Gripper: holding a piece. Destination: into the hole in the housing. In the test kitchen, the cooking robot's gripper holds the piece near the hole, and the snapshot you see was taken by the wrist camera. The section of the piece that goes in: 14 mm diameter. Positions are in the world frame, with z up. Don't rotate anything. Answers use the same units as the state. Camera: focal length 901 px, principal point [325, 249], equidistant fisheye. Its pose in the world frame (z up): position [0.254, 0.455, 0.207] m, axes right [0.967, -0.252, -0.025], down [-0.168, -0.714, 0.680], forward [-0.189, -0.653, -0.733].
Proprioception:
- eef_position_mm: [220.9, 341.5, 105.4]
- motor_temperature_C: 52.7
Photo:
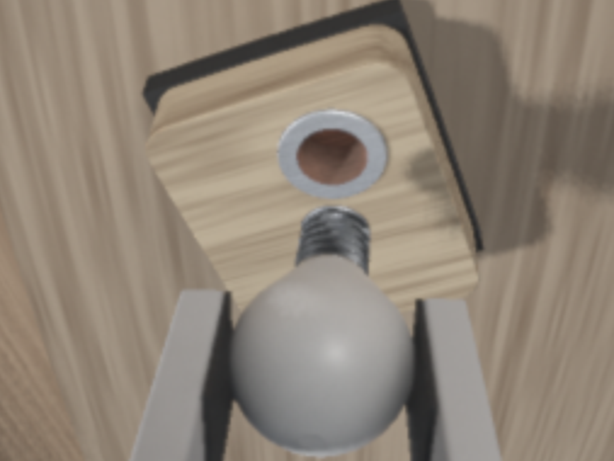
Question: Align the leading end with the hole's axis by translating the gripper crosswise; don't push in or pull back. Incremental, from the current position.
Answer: [-1.0, 0.9, 0.0]
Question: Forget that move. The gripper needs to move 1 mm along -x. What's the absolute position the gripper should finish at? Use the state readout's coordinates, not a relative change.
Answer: [219.9, 341.5, 105.4]
